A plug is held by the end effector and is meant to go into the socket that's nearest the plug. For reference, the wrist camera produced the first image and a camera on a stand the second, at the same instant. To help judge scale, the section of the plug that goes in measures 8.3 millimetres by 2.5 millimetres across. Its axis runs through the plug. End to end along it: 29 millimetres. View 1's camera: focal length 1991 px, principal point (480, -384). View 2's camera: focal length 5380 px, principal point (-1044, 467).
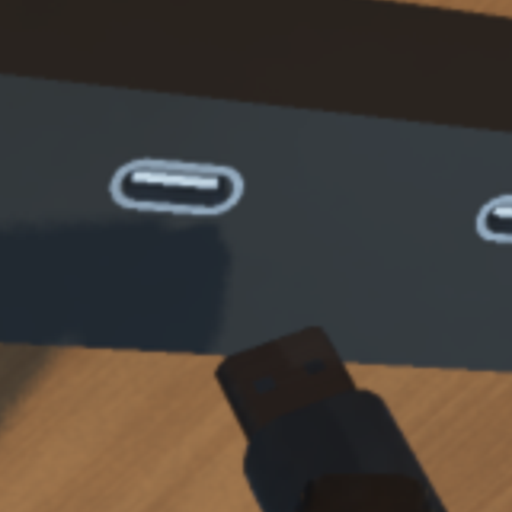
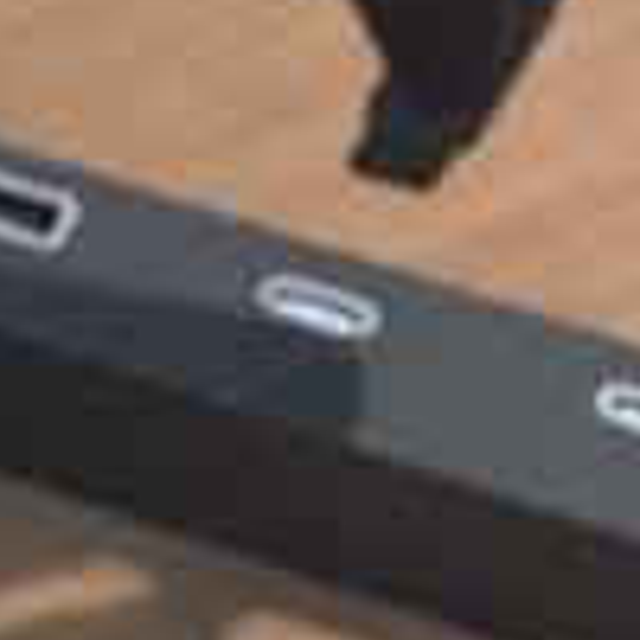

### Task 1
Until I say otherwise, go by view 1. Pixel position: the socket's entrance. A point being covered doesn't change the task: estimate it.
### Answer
(177, 186)

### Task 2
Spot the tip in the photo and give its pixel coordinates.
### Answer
(269, 351)

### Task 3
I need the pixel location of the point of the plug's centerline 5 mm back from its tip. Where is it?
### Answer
(299, 407)

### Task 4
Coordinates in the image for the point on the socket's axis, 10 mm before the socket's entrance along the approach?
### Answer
(202, 276)

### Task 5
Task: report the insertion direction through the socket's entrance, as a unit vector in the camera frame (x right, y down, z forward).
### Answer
[-0.31, -0.39, 0.87]

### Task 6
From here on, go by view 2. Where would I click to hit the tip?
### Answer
(389, 176)

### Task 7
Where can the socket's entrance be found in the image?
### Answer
(318, 306)

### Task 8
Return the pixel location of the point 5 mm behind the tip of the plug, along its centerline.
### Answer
(410, 140)

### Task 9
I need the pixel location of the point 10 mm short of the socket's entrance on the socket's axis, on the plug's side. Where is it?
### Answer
(337, 225)

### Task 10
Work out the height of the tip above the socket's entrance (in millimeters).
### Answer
17.2 mm

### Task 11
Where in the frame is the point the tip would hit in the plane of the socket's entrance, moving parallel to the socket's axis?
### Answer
(355, 318)

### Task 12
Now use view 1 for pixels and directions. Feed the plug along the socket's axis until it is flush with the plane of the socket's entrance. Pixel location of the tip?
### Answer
(220, 190)

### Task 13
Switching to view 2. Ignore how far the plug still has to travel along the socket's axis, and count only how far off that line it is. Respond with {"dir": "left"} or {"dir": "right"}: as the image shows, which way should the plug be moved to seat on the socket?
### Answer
{"dir": "left"}

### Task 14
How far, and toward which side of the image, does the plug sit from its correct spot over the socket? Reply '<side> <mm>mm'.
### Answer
right 3.4mm

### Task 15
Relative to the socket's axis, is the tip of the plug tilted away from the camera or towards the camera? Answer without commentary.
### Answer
Away

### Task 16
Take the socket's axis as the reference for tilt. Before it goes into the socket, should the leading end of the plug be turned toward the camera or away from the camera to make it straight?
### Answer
toward

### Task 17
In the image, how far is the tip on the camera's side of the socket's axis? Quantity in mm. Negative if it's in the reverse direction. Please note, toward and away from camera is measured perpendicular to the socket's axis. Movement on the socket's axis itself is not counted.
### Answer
0.5

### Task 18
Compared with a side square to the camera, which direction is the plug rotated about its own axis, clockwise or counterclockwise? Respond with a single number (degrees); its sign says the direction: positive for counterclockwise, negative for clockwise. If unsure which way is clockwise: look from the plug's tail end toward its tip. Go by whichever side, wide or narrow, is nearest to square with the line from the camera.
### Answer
21

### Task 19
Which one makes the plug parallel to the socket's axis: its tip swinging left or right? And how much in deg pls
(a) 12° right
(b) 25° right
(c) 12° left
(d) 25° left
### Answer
a

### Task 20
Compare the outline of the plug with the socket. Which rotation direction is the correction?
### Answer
Clockwise
